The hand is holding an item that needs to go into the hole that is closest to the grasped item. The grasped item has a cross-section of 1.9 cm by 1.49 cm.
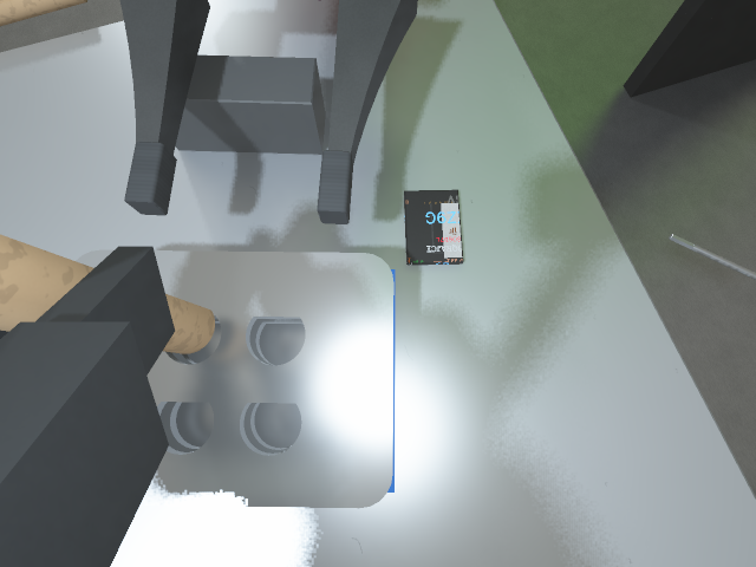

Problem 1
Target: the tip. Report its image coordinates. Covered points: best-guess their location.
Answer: (189, 326)
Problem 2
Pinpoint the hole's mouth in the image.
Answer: (191, 334)
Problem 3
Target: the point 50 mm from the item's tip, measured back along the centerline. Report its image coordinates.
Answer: (90, 301)
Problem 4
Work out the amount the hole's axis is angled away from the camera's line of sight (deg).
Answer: 22 degrees
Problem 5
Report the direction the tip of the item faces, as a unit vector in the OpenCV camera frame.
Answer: [0.08, 0.21, 0.97]
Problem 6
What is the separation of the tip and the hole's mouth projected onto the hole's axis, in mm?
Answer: 10 mm
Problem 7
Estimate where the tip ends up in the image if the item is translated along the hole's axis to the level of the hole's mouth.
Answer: (199, 329)
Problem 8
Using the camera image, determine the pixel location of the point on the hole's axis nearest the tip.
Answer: (180, 331)
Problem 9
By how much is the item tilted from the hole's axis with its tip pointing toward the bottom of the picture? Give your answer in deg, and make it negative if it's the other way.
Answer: -1
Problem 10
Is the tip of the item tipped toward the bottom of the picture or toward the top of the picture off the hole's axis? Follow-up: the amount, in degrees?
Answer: up, 1 degree
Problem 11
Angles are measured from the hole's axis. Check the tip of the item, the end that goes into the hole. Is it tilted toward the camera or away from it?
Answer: Toward the camera
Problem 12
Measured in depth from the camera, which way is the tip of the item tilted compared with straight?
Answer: Toward the camera
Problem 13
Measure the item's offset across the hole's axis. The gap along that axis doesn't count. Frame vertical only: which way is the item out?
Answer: Toward the top
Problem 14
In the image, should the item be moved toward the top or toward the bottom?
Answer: Bottom
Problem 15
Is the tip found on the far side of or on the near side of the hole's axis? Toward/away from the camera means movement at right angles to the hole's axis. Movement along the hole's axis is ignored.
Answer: near side
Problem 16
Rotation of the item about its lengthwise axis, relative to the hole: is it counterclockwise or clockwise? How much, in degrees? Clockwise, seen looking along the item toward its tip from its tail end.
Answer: counterclockwise, 1 degree
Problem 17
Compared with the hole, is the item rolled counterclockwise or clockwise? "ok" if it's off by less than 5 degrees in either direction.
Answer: ok
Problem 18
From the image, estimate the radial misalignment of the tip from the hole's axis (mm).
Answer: 3 mm
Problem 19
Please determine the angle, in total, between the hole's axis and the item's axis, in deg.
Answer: 5 degrees
